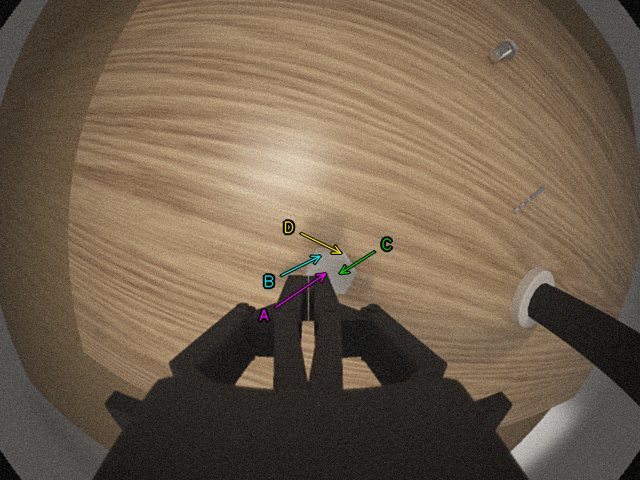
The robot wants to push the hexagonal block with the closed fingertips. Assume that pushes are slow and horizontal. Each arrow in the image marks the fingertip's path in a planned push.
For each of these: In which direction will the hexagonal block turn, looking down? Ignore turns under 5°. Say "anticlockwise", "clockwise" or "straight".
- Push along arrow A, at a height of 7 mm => straight
